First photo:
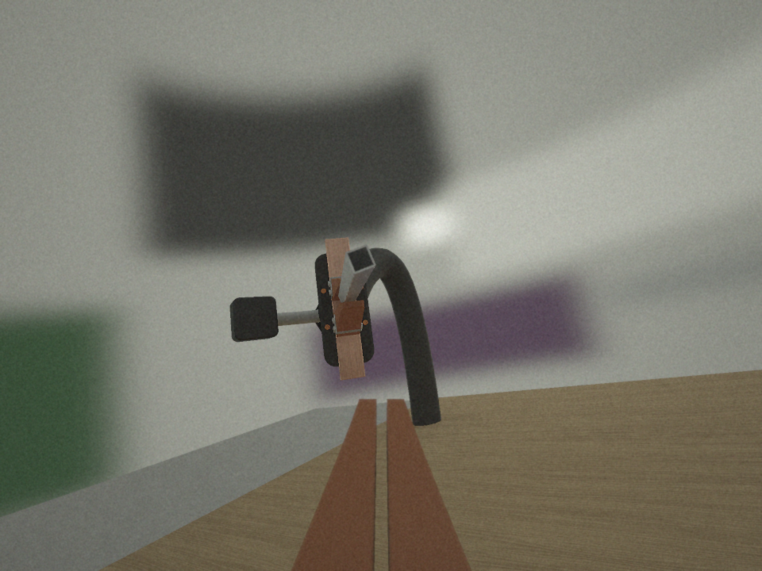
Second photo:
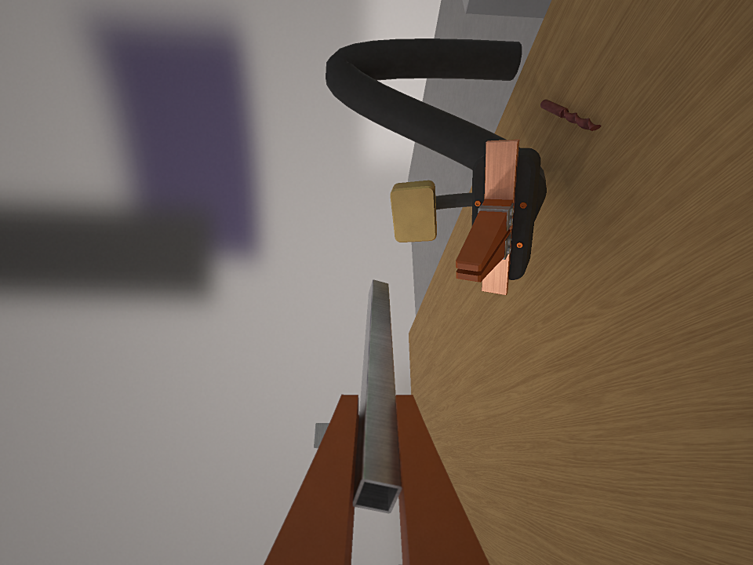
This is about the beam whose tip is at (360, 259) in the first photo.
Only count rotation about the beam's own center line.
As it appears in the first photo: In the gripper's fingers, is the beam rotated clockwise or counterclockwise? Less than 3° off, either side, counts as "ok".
counterclockwise
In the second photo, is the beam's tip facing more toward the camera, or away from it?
away
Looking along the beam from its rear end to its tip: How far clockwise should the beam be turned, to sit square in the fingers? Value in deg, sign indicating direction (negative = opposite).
-16
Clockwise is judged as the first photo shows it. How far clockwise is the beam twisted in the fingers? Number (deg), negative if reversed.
-16
